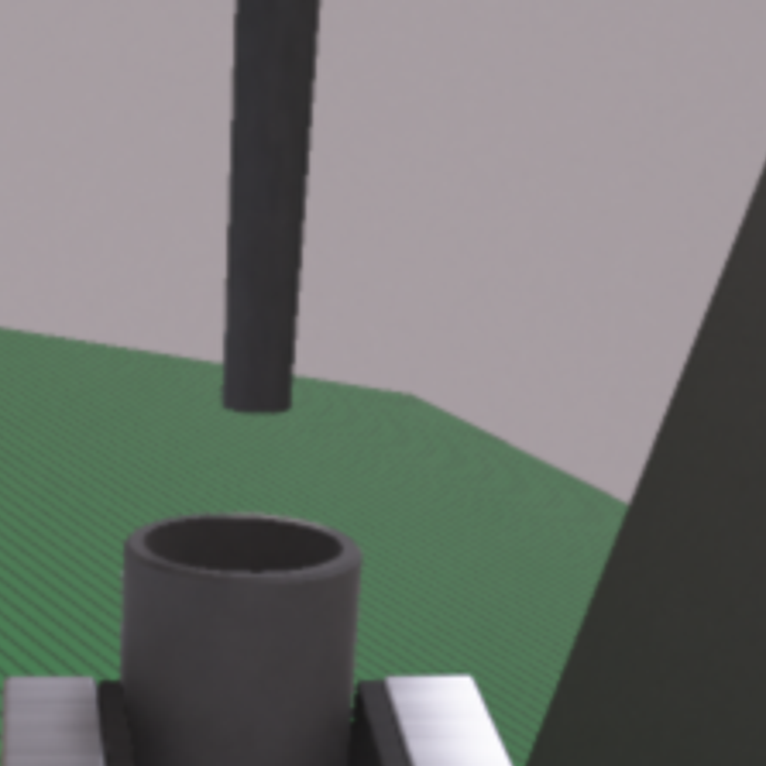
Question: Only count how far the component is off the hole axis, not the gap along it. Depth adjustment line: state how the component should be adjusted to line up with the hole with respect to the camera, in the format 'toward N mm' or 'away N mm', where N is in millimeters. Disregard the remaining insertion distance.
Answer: toward 2 mm
